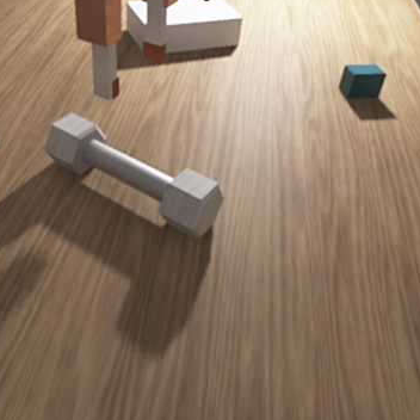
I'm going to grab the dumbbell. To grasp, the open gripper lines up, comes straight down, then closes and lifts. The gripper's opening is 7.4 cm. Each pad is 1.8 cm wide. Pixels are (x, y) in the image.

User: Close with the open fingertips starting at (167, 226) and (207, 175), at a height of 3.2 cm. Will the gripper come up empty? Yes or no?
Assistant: Yes
